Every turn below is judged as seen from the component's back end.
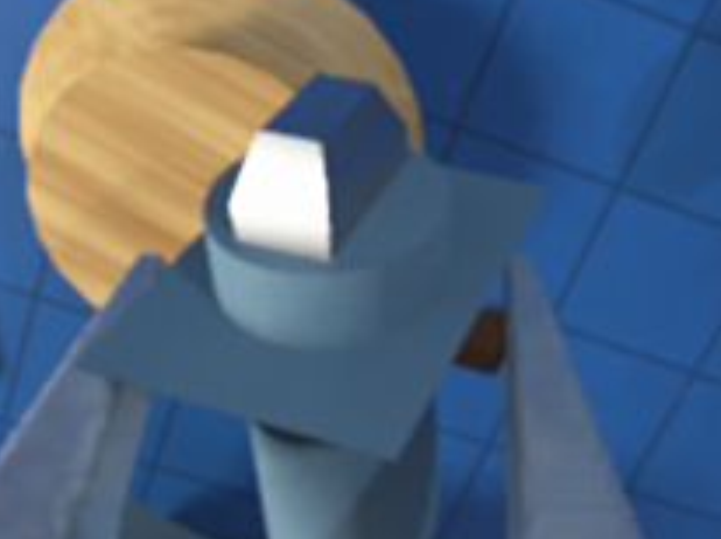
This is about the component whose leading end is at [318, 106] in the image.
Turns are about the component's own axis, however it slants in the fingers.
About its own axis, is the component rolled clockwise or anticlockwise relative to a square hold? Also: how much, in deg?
anticlockwise, 20 degrees
